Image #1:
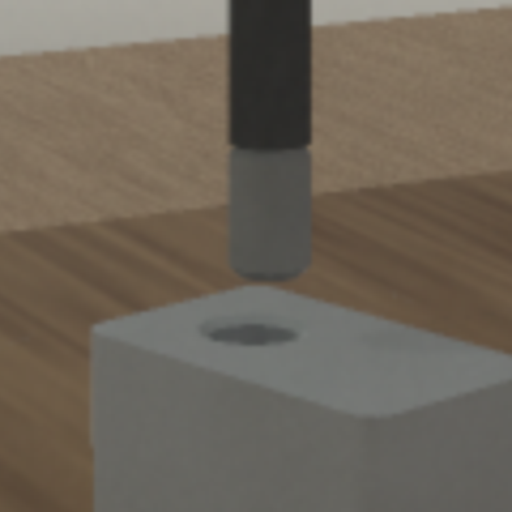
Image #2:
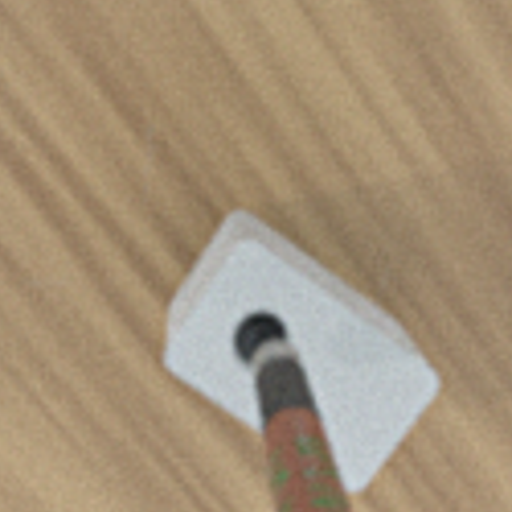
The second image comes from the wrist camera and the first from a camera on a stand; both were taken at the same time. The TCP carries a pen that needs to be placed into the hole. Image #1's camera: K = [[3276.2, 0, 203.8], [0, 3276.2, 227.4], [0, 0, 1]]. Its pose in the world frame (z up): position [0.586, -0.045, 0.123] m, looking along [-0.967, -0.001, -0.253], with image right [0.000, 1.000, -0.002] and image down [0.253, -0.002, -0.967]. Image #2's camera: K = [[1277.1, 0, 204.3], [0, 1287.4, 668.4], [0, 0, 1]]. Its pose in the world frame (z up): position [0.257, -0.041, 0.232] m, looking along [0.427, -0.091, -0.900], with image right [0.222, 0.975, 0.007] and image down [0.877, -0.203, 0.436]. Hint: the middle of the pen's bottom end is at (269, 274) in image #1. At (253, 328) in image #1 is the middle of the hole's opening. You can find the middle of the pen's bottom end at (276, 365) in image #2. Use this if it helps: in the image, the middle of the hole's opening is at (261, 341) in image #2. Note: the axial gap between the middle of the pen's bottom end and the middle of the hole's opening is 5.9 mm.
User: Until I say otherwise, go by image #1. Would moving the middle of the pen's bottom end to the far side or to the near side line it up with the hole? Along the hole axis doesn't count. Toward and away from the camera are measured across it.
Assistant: Far side
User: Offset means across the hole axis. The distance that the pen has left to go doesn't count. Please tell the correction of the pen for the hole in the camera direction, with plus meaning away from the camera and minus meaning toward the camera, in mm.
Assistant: +3 mm
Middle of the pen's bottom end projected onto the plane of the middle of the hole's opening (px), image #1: (269, 337)
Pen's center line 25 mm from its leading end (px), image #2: (286, 405)
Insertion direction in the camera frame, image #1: [0.00, 0.97, 0.25]
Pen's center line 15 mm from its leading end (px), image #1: (269, 111)
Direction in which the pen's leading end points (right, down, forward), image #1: [0.00, 0.97, 0.24]
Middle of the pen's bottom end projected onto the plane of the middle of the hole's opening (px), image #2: (274, 356)
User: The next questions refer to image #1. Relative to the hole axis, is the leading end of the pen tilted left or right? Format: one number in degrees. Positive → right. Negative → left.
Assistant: 0
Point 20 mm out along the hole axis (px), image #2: (268, 371)
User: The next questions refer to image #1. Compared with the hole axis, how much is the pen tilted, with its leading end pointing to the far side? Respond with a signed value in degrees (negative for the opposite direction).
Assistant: -1
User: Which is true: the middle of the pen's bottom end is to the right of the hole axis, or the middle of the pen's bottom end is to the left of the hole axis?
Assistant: Right
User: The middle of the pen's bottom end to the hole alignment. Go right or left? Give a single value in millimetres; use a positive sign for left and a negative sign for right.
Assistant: 1
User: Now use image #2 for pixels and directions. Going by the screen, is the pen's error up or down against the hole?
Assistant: The error is down on the screen.
